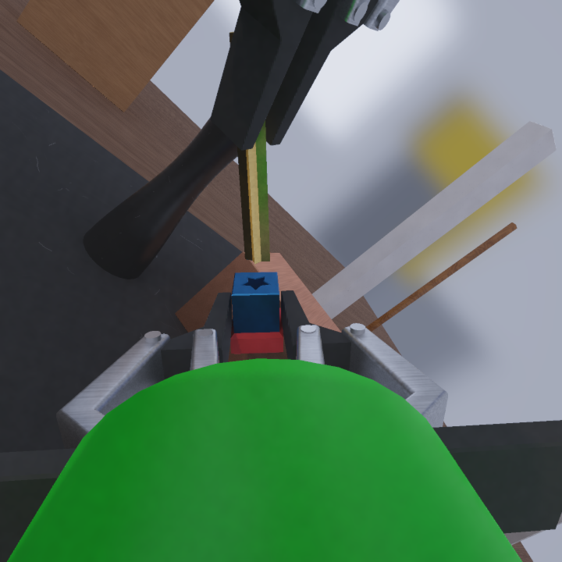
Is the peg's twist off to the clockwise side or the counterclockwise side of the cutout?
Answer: clockwise
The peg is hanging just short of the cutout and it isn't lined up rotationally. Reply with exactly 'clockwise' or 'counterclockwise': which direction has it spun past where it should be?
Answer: clockwise
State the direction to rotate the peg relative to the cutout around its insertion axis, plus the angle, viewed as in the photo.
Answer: counterclockwise, 17°
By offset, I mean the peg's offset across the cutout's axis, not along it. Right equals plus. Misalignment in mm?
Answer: 1 mm
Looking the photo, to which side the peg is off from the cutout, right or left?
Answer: Right
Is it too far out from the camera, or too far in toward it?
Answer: Too far in toward the camera, 1 mm.
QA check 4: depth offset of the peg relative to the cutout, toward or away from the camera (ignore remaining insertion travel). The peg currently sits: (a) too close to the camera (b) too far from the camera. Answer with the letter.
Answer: a
